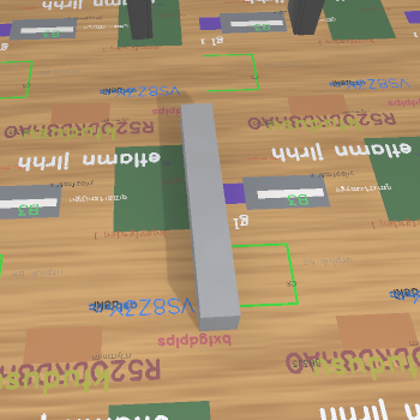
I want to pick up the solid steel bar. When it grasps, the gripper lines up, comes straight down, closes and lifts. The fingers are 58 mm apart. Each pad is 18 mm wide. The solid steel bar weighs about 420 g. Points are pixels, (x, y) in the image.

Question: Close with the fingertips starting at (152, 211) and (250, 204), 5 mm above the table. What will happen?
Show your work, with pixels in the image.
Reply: Way in: clear.
The fingers overlap it by 14 mm from their tips.
Width at the pads: 19 mm
Once gripped, the pads press on it head-on.
Weight: about 420 g
Center of mass: (206, 205), 2 mm horizontally from the middle of where it's gripped
The pads can hold that.
Answer: It's held firmly, and lifts cleanly.
